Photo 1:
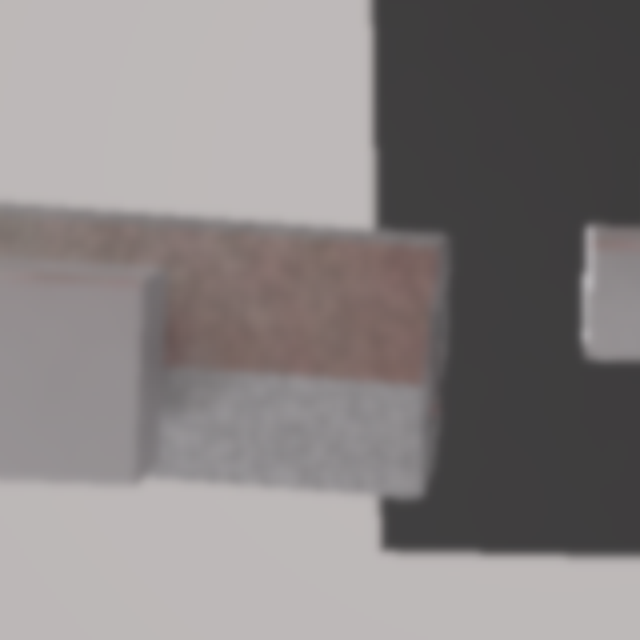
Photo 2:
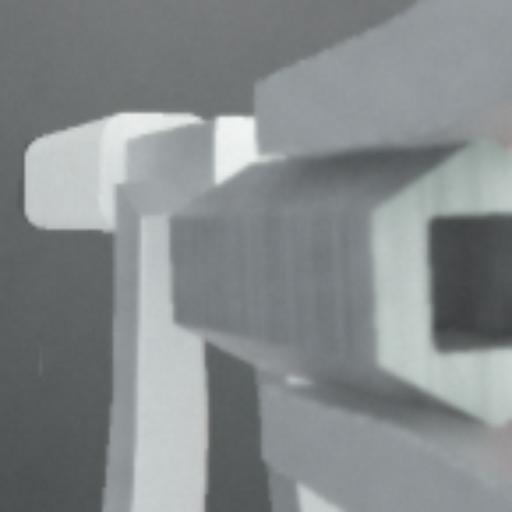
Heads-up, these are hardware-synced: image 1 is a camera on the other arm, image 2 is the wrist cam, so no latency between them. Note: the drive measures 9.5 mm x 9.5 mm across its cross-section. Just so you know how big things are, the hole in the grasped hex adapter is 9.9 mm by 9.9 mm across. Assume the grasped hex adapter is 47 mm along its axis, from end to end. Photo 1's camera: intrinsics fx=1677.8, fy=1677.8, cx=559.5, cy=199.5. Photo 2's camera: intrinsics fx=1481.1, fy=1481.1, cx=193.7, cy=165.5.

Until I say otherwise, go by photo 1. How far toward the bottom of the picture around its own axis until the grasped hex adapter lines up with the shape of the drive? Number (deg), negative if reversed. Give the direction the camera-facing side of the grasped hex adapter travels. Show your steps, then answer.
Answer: Across its leading end, its midline runs from [428, 482] to [445, 241]
Matched to the drive, that would run from [429, 480] to [445, 242]
So it's rolled about 4° toward the top of the picture
Answer: 4
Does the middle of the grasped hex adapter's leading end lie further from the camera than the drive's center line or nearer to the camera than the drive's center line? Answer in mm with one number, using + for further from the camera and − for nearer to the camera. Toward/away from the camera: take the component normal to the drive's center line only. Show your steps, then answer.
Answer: Photo 1: leading end at [437, 362], drive at [587, 290]
Photo 2: leading end at [255, 265], drive at [256, 160]
Let g be the gap along the axis, d the offset away from photo 1's camera, and s the offset downward in photo 1
s ≈ 6.0 mm
In photo 1 it looks 11.1 mm out along the axis: 1.0 g + 0.02 d = 11.1
In photo 2 it looks 10.6 mm across the axis (down is positive): -1.0 d + 0.05 s = 10.6
Solving: g = 11.3 mm, d = -10.3 mm
Answer: -10.3
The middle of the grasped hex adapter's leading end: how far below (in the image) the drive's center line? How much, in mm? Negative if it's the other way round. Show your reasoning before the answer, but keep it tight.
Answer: Leading end at [437, 362], drive at [587, 290]
Gap along the axis ≈ 11.4 mm
Pushed straight on, it lands at [588, 367]
Its miss has a component of 76.2 px toward the bottom of the picture
Scale that way ≈ 12.79 px/mm
Offset = 76.2 / 12.79 = 6.0 mm
Answer: 6.0
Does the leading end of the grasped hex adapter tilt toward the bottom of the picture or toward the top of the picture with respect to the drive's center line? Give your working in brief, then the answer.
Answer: Leading end at [437, 362]
10 mm back along its center line: [304, 352]
If it were straight, that would be at [304, 358]
The difference has a component of 5.6 px toward the top of the picture
At about 13.36 px/mm, that's 5.6 / 13.36 = 0.4 mm
Its rear end leans asin(0.4 / 10) = 2° that way, so its leading end points toward the bottom of the picture
Answer: down
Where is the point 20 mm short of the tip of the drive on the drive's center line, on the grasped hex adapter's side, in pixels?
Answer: [342, 282]
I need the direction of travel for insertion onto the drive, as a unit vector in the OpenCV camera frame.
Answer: [1.00, 0.03, 0.00]
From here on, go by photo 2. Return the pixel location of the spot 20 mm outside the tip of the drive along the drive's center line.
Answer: [322, 152]
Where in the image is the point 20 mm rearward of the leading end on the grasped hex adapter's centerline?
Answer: [334, 270]
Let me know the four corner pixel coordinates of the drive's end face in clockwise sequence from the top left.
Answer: [216, 116], [297, 119], [296, 204], [215, 202]
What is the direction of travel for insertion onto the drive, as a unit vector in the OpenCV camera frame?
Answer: [-0.28, 0.03, 0.96]
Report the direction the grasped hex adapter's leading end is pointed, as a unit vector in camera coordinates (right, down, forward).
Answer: [-0.32, 0.04, 0.95]
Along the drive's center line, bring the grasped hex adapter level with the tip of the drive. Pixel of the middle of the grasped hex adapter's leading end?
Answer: [222, 262]
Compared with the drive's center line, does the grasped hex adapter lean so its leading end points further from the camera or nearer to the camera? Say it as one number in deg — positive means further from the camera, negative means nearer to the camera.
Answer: -2
